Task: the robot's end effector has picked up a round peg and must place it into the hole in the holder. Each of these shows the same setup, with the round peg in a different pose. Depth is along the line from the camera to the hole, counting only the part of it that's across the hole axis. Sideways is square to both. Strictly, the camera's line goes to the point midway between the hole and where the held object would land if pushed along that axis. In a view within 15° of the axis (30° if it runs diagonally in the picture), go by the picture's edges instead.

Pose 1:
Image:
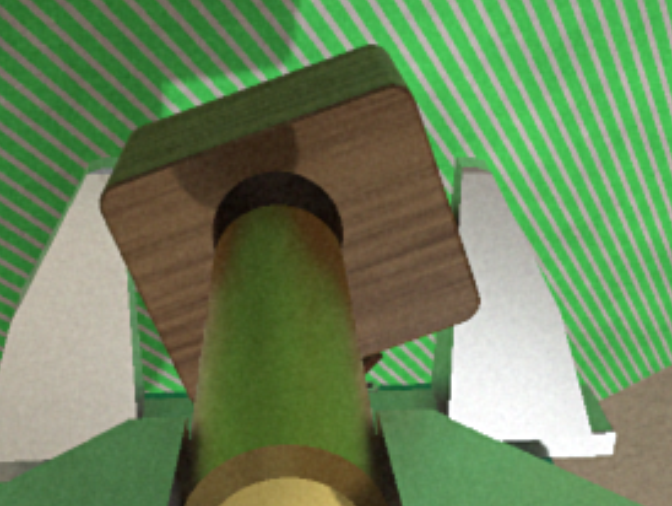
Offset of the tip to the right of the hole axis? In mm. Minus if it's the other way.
0.0

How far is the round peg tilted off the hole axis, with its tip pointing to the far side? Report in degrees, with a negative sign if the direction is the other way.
0
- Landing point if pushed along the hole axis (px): [278, 234]
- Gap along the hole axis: 12.9 mm

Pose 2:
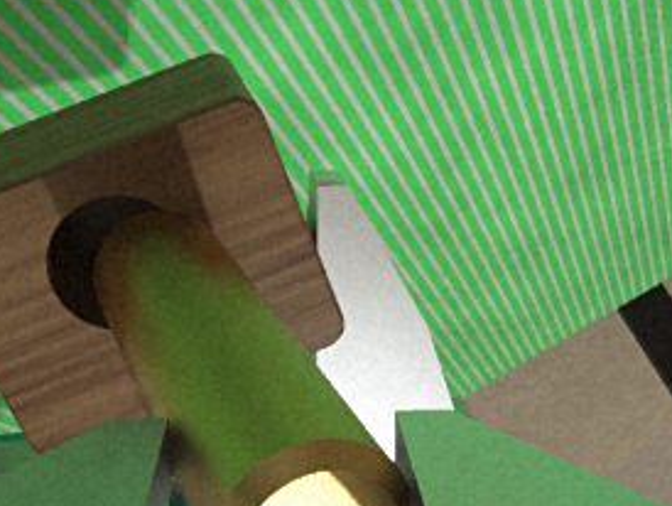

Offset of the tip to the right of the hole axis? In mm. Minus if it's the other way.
5.1

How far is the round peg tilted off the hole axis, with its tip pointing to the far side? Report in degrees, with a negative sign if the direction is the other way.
0
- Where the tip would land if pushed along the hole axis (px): [158, 263]
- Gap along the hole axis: 2.7 mm

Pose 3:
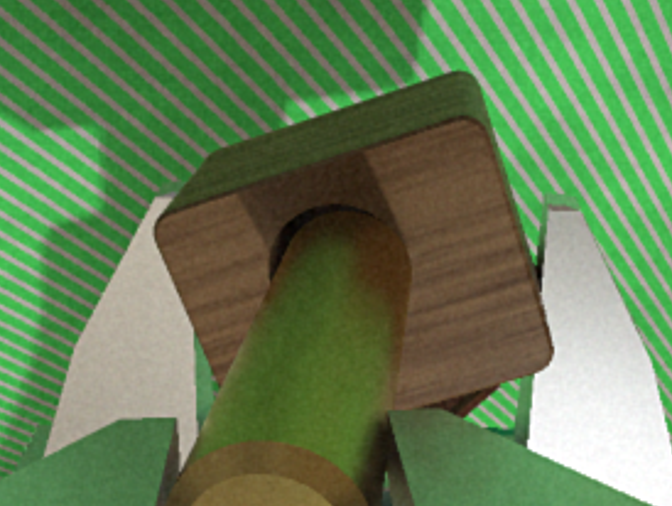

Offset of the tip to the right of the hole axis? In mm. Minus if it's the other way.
1.6
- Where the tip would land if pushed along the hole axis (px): [349, 268]
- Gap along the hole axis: 0.3 mm

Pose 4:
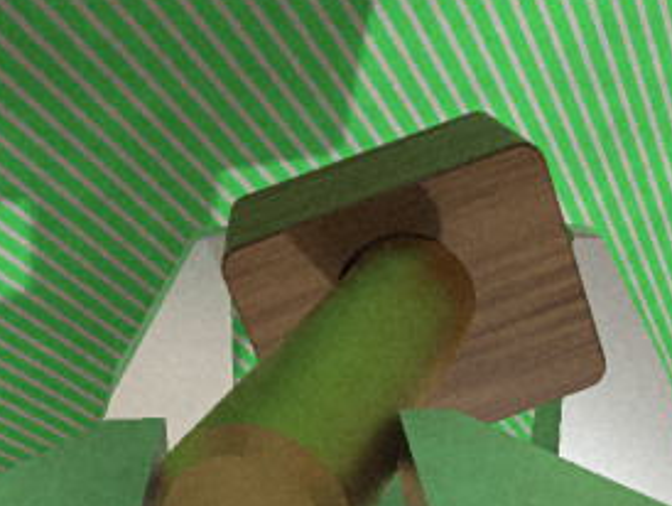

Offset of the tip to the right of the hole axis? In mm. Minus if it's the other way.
1.9
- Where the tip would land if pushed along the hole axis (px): [411, 286]
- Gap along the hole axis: 4.9 mm
